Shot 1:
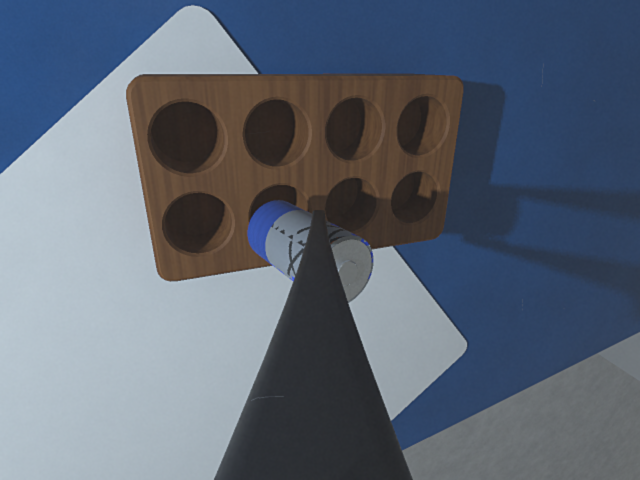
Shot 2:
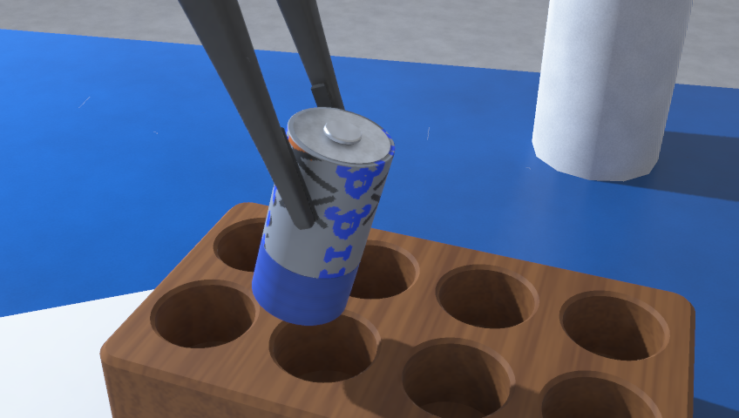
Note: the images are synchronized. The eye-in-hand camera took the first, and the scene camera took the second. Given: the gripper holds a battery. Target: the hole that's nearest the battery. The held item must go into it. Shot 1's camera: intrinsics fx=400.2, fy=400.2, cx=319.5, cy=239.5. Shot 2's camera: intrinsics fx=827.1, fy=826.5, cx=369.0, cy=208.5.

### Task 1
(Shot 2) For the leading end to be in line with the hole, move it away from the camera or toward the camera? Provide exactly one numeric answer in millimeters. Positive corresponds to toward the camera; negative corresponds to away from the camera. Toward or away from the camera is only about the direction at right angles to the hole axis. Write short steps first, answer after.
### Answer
Shot 2: leading end at [299, 292], hole at [325, 342]
Shot 1: leading end at [274, 229], hole at [281, 214]
Let g be the gap along the axis, d the offset away from shot 2's camera, and s the offset to the right in shot 2
s ≈ -6.7 mm
In shot 2 it looks 13.5 mm out along the axis: 0.75 g + 0.66 d + 0.01 s = 13.5
In shot 1 it looks 3.1 mm out along the axis: 0.42 g - 0.89 d + 0.19 s = 3.1
Solving: g = 15.8 mm, d = 2.6 mm
So: 2.6
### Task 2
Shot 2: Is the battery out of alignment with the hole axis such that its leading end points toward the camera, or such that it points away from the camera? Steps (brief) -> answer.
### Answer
If it were straight, the battery would be seen about 52° from end-on
It's seen about 49° from end-on
Its rear end leans 52 - 49 = 3° toward the camera, so its leading end points away from the camera
So: Away
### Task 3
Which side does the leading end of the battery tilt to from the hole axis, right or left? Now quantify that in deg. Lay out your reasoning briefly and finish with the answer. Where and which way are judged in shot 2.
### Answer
Leading end at [299, 292]
50 mm back along its center line: [342, 134]
If it were straight, that would be at [295, 124]
The difference has a component of 46.9 px right
At about 4.26 px/mm, that's 46.9 / 4.26 = 11.0 mm
Its rear end leans asin(11.0 / 50) = 13° that way, so its leading end points left
So: Left, 13 degrees
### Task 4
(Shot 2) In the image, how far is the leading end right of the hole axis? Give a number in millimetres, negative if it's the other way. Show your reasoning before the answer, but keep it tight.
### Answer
Leading end at [299, 292], hole at [325, 342]
Gap along the axis ≈ 15.8 mm
Pushed straight in, it lands at [300, 337]
Its miss has a component of 24.3 px left
Scale that way ≈ 3.62 px/mm
Offset = 24.3 / 3.62 = 6.7 mm
So: -6.7
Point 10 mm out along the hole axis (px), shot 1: [287, 222]
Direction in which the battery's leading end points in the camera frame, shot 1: [-0.56, -0.31, 0.77]
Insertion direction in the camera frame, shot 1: [-0.36, -0.38, 0.85]
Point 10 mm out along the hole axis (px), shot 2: [325, 314]
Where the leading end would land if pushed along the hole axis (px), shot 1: [266, 217]
